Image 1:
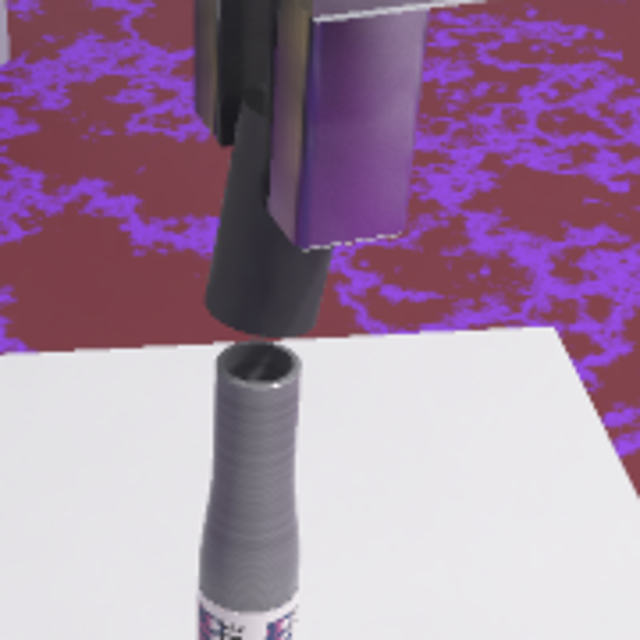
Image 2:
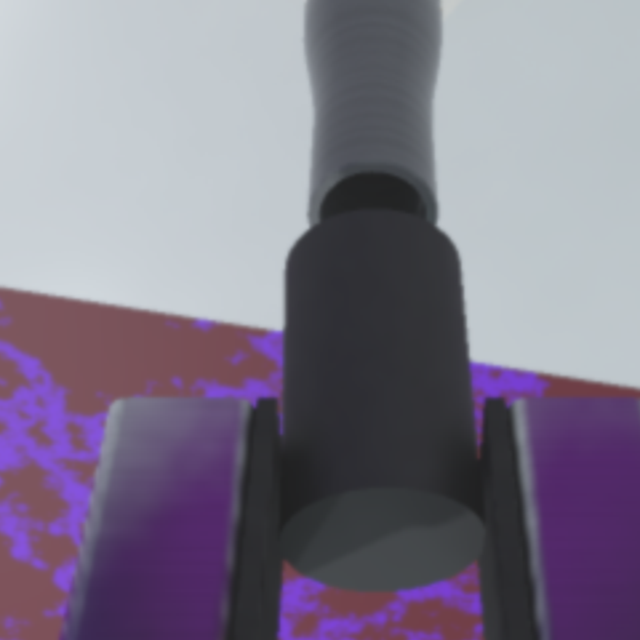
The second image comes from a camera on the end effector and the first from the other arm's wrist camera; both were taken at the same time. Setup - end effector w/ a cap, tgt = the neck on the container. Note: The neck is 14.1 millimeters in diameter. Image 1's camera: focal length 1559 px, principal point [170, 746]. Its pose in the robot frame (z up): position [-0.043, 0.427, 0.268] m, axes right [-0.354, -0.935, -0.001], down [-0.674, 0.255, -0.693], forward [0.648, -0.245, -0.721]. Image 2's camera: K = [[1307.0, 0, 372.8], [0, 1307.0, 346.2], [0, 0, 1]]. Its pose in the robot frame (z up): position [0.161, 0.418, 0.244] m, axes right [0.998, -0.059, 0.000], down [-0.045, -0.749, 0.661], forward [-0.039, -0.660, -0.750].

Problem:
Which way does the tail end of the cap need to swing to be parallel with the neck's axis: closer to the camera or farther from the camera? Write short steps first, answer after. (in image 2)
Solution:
If it were straight, the cap would be seen about 38° from end-on
It's seen about 48° from end-on
Its tail end leans 48 - 38 = 10° farther from the camera, so its leading end points closer to the camera
Answer: closer

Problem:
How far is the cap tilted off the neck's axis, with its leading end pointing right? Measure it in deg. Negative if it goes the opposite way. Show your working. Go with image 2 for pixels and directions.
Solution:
Leading end at [372, 269]
30 mm back along its center line: [382, 525]
If it were straight, that would be at [372, 488]
The difference has a component of 9.5 px right
At about 11.64 px/mm, that's 9.5 / 11.64 = 0.8 mm
Its tail end leans asin(0.8 / 30) = 2° that way, so its leading end points left
Answer: -2
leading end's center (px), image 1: [260, 311]
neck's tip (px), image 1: [258, 362]
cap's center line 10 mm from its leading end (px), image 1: [273, 251]
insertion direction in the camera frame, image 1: [0.00, 0.69, 0.72]
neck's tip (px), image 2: [372, 216]
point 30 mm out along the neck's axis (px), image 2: [372, 412]
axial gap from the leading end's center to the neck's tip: 9.2 mm
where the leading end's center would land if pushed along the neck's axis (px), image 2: [372, 215]
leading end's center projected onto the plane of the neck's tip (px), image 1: [257, 362]

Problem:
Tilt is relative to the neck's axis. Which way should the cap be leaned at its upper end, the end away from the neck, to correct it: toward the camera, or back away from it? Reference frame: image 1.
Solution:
Toward the camera

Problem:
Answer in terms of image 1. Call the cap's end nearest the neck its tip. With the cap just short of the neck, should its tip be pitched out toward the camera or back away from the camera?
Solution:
Back away from the camera
